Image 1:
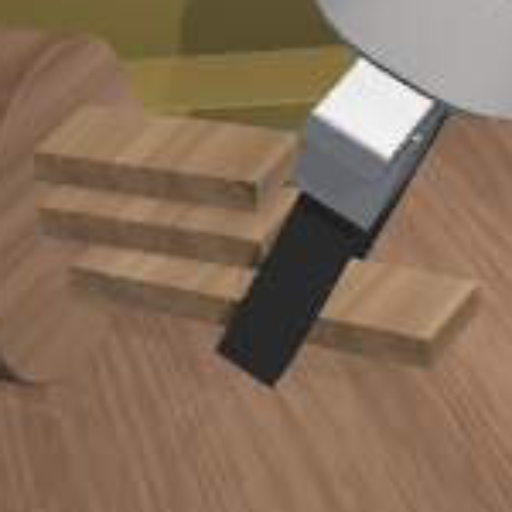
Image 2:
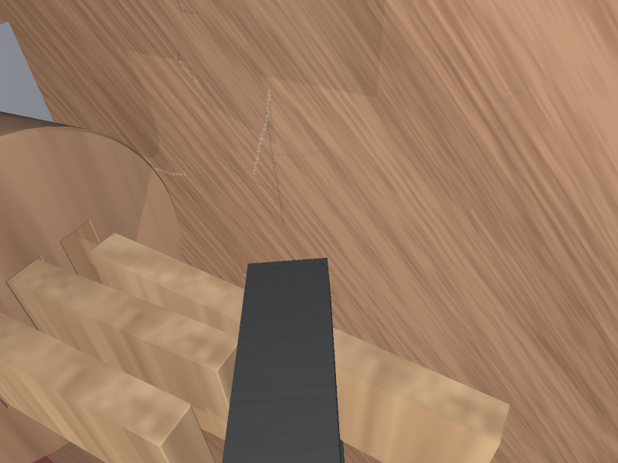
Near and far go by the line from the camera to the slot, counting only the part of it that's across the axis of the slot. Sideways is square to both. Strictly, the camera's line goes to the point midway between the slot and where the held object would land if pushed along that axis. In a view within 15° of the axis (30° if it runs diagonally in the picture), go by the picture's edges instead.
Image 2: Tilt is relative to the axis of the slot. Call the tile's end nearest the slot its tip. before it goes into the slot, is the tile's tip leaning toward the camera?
yes
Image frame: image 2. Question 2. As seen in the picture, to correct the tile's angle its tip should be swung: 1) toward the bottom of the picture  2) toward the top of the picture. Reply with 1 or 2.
1
